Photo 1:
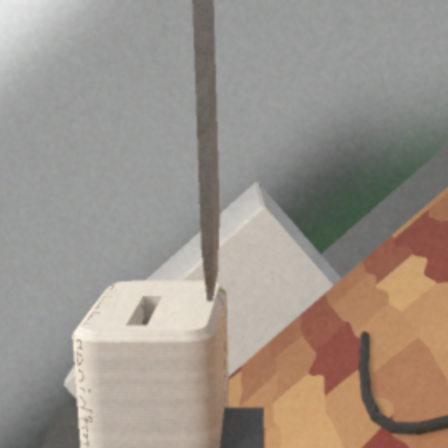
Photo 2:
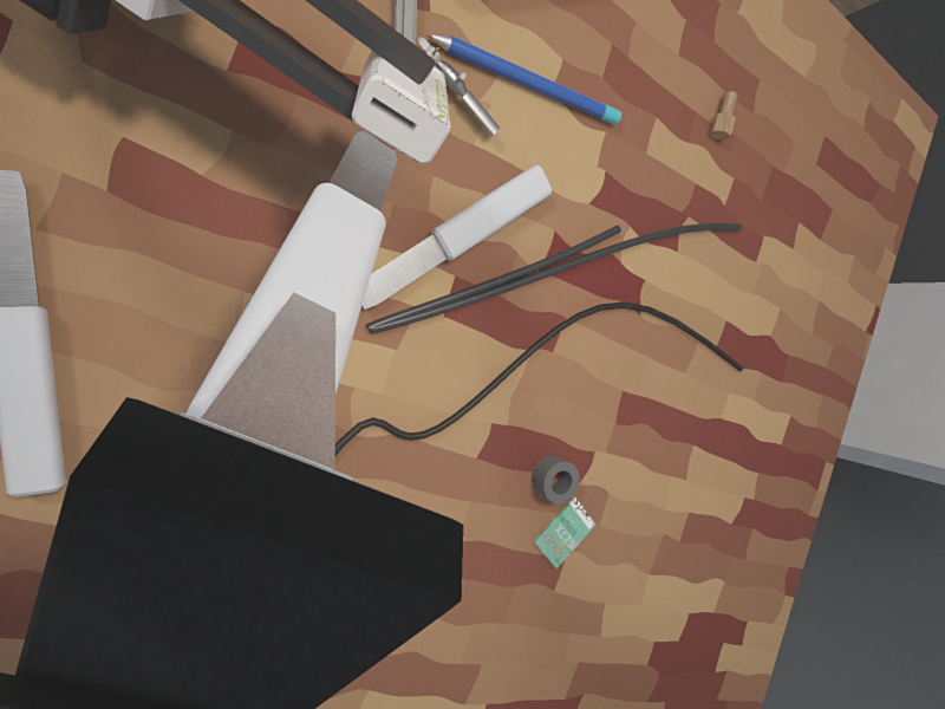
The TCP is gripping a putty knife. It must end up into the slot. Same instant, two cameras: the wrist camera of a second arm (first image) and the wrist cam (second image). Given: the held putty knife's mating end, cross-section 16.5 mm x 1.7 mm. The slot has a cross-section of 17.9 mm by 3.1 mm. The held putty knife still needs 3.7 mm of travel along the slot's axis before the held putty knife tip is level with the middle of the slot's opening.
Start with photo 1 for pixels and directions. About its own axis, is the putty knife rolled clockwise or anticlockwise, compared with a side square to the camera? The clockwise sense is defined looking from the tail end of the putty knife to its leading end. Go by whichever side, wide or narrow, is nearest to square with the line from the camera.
Clockwise
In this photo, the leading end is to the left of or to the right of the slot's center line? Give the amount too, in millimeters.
Right, 10 mm
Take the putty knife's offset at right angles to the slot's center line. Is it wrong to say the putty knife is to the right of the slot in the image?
No
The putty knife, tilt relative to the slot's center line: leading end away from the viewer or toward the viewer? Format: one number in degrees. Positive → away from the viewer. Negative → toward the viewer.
6
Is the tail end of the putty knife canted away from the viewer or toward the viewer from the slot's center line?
Toward
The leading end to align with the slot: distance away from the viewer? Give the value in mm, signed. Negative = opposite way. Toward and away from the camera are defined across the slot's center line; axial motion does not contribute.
2
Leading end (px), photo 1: [212, 286]
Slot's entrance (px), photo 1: [144, 310]
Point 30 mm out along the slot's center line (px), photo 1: [134, 103]
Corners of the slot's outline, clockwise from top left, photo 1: [143, 295], [162, 295], [146, 325], [125, 325]
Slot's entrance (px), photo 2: [393, 114]
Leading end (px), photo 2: [378, 141]
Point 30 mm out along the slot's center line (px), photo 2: [390, 147]
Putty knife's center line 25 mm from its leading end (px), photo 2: [367, 167]
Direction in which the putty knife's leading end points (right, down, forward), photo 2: [0.01, -0.65, 0.76]
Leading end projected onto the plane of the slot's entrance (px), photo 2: [379, 137]
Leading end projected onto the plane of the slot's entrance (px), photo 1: [213, 310]
